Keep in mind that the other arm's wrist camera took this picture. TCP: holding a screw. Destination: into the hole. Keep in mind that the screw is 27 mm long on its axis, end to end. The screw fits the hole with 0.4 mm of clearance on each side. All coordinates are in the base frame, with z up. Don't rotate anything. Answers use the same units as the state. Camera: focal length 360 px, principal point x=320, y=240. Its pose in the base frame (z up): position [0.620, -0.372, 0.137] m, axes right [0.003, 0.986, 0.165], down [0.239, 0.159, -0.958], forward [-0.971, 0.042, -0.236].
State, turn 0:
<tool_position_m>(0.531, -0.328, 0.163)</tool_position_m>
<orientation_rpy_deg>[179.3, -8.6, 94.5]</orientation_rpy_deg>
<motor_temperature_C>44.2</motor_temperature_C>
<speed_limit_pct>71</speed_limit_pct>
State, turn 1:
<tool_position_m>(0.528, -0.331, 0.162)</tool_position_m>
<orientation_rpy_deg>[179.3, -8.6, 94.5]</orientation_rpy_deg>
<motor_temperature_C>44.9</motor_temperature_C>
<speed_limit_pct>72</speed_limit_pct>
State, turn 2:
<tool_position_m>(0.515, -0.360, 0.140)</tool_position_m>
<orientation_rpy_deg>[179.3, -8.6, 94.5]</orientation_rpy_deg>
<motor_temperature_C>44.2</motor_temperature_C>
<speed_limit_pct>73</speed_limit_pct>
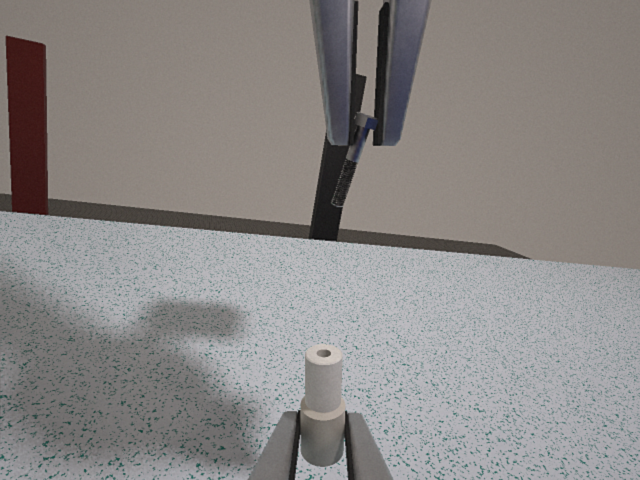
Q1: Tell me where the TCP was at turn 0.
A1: (0.531, -0.328, 0.163)

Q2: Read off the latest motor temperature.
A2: 44.2 C

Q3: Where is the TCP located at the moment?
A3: (0.515, -0.360, 0.140)

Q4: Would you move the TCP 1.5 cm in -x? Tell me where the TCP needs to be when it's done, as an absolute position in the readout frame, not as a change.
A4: (0.500, -0.360, 0.140)
